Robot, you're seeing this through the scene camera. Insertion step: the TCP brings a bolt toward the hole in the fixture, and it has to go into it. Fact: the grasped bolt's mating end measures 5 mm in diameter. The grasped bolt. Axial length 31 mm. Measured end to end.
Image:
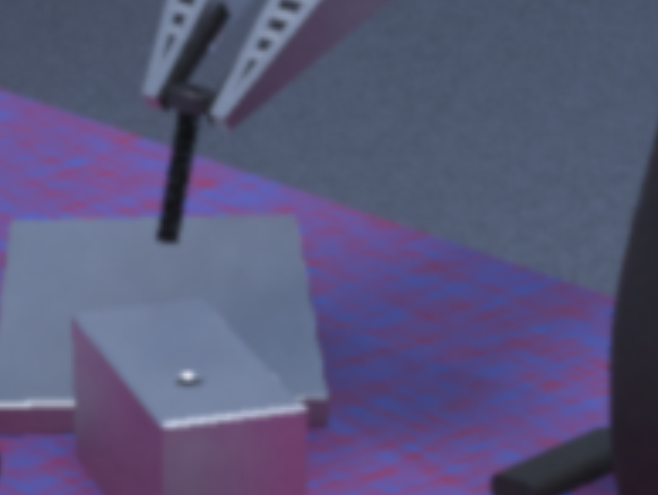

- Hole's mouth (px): (188, 379)

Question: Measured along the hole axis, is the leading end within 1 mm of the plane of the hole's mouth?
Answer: No

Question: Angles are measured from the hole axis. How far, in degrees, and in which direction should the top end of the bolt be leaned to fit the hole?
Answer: 11° to the left

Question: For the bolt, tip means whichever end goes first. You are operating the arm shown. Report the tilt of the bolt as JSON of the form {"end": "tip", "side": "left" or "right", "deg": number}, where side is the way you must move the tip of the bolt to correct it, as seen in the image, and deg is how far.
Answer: {"end": "tip", "side": "right", "deg": 11}
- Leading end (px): (166, 241)
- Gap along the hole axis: 28.4 mm
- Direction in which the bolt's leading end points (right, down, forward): [-0.18, 0.95, 0.27]
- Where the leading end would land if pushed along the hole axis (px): (169, 374)
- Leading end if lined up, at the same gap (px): (186, 244)

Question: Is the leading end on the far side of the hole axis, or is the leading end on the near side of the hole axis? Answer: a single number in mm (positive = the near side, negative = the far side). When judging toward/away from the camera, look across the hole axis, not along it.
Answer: -2.6
